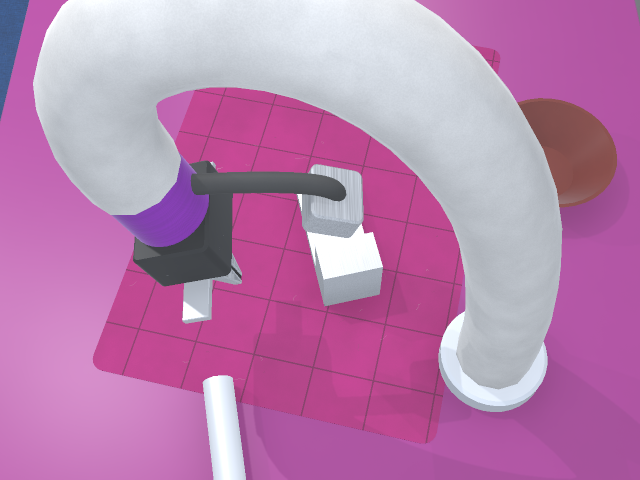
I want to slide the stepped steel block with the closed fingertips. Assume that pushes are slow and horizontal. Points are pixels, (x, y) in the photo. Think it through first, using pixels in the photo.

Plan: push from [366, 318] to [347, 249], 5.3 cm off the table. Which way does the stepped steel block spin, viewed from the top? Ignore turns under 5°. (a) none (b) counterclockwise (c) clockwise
Center of mass: [342, 253]
Looking along the push, its line passes 0.1 cm right of the center of mass.
That leaves almost no lever to turn it.
Answer: a
